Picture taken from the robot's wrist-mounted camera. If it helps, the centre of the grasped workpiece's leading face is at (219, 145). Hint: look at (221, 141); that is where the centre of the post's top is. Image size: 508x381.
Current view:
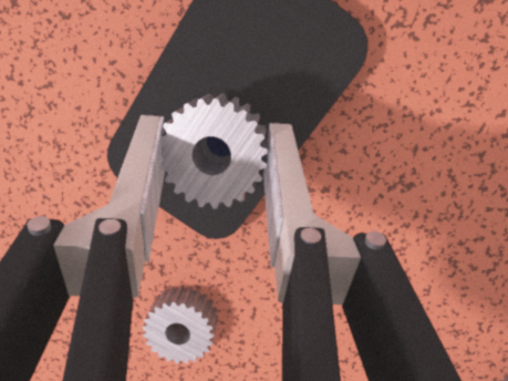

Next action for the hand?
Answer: It's lined up and straight, so guide it straight on.
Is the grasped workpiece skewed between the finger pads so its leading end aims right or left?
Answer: right
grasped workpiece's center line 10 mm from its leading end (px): (214, 151)
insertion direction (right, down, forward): [0.09, -0.36, 0.93]
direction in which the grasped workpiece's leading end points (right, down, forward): [0.09, -0.35, 0.93]
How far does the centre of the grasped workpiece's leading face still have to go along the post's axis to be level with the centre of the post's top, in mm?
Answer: Can't tell exactly from nearly end-on: probably 0 to 17 mm. A look from the side would help.
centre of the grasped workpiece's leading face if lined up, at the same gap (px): (219, 145)
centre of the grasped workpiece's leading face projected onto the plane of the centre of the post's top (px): (221, 141)
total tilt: 0 degrees
